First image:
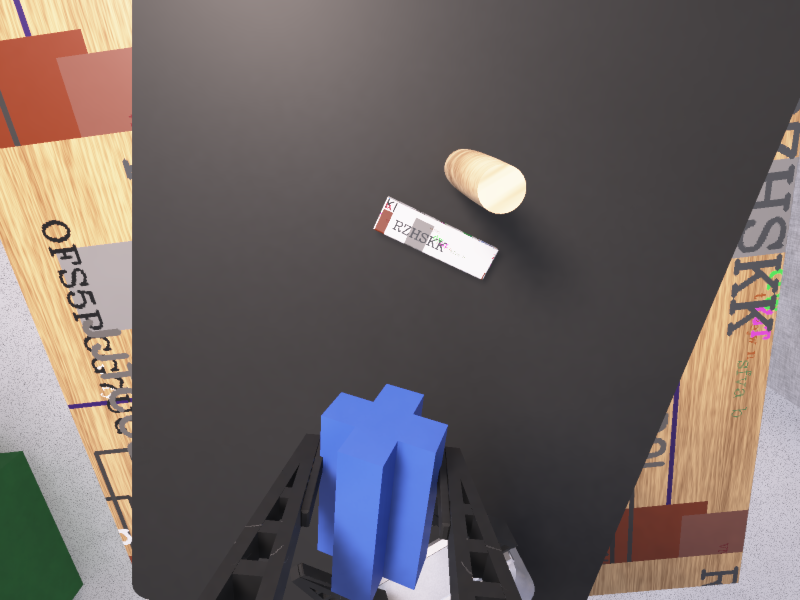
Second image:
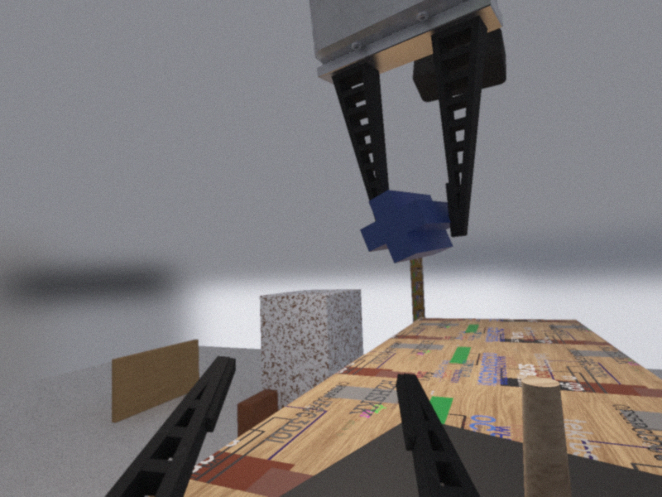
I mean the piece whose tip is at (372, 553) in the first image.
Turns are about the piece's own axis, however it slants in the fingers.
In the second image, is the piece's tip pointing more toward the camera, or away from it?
toward

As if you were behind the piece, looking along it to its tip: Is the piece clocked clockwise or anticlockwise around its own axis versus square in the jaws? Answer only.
clockwise
